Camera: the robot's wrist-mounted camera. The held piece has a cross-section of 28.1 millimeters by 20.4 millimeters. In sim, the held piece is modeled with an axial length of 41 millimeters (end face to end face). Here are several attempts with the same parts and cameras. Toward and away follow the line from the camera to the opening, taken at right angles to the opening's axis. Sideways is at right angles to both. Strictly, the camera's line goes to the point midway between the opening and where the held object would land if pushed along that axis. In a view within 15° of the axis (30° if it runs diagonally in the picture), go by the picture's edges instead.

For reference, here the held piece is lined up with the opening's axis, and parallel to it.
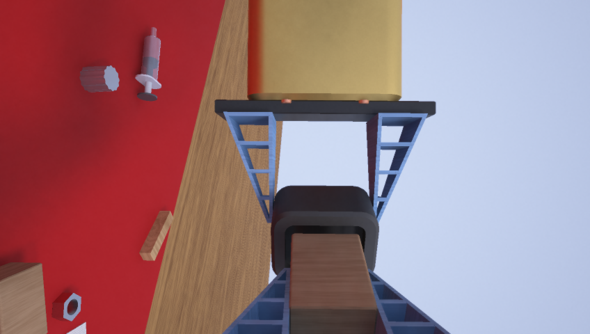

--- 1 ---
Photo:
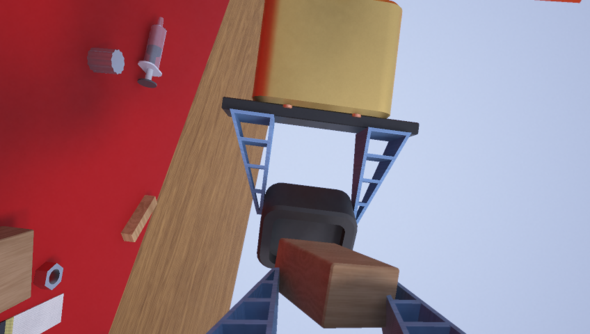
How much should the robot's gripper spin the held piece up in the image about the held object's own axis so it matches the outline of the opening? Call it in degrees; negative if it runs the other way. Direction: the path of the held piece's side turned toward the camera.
-8
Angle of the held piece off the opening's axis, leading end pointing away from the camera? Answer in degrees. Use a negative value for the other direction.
+21
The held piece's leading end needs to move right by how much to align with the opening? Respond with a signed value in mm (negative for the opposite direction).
+0.8
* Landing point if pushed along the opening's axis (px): (304, 239)

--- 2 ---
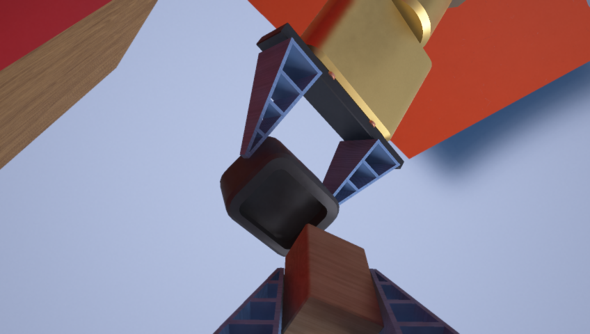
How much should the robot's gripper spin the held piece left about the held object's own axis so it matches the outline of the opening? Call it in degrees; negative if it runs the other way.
-20
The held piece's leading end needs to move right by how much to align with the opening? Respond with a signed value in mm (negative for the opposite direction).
-5.4
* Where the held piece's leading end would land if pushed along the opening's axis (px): (315, 238)

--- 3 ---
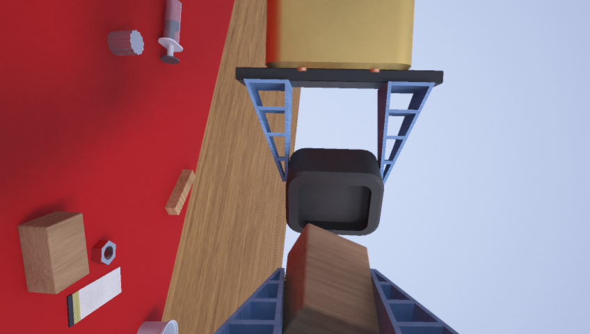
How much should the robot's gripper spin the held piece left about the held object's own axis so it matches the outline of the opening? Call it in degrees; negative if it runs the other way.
+25
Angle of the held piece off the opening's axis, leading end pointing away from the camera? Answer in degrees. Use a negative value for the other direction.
0
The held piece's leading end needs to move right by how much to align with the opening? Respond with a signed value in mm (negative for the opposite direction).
+3.6
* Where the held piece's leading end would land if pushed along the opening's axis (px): (326, 215)

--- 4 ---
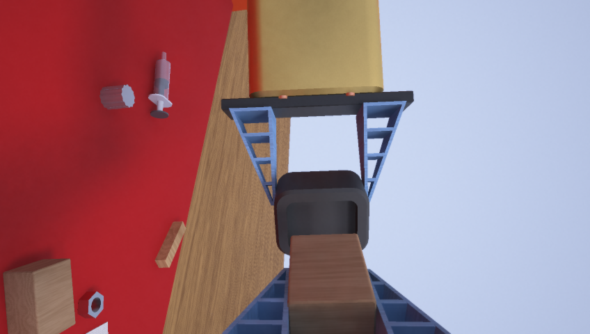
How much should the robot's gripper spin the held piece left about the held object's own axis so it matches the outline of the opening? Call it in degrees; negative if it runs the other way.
0
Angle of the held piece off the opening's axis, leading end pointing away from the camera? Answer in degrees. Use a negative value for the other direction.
0
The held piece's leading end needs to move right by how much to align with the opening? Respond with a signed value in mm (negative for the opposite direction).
+0.3
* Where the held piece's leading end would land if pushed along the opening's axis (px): (321, 228)

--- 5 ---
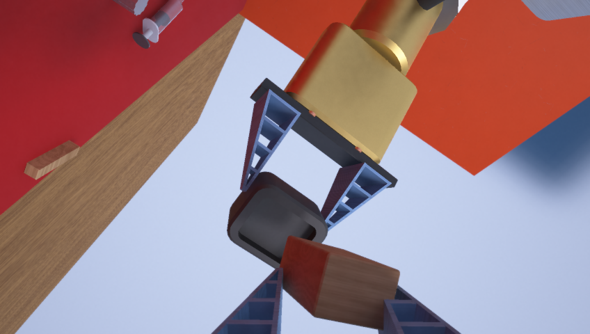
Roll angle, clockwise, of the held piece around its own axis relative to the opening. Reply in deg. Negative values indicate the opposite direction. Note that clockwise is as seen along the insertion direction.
-17
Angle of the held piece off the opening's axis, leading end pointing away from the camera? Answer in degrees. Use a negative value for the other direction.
+13
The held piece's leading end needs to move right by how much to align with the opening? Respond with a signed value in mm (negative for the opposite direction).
-11.5
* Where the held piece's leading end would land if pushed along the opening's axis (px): (301, 234)

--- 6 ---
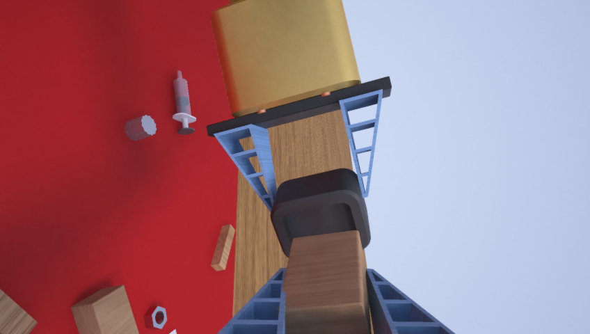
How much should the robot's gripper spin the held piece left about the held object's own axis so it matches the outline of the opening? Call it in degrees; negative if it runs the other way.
+3
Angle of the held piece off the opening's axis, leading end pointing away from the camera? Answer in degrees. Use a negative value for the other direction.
+1
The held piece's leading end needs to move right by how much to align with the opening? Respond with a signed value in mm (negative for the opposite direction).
-4.3
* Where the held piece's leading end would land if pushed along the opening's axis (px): (330, 221)
